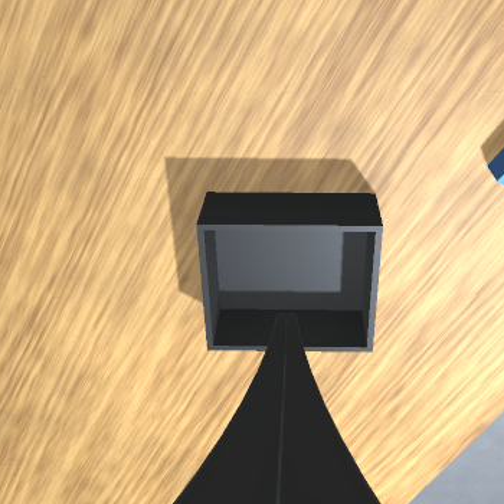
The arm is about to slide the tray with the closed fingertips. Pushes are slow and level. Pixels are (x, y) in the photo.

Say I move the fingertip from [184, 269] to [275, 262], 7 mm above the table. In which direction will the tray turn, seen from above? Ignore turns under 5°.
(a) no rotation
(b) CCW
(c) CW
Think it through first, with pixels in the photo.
In the photo, it goes mostly right.
The center of mass is at [290, 267]. Projected to the push's height, it's at [290, 260].
The push's line passes through the center of mass.
Pushing right, through the center of mass, slides it with almost no turn.
Answer: a
